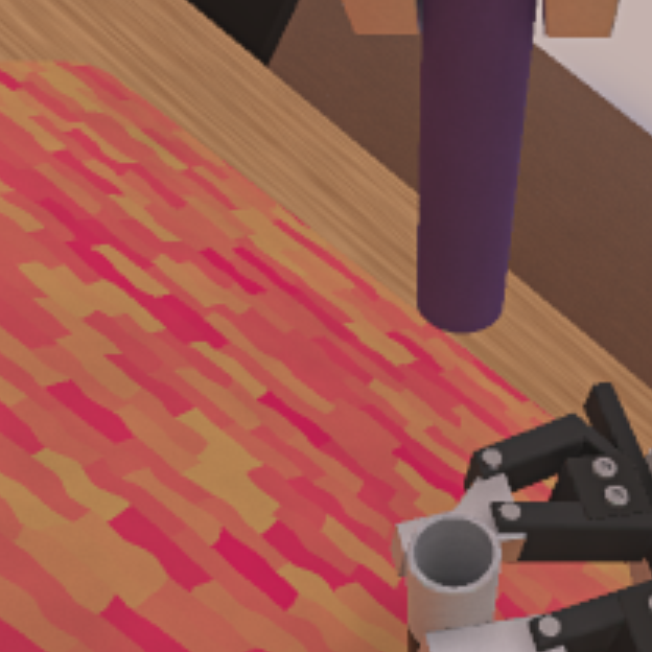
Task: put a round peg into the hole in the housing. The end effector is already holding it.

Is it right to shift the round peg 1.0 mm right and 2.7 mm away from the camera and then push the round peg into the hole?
No. That move goes the wrong way. Move the round peg 1.0 mm right and 2.7 mm towards the camera. Then push it straight in.

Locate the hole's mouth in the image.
(453, 551)

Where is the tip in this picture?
(459, 309)

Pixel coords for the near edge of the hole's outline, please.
(452, 587)

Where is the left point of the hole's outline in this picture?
(413, 550)

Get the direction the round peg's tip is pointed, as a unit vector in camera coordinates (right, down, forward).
[-0.11, 0.61, 0.78]

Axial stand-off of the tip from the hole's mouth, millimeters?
65.9 mm

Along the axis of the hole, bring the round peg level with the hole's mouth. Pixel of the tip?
(449, 539)

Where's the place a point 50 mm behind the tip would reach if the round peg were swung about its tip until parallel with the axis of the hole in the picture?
(473, 1)
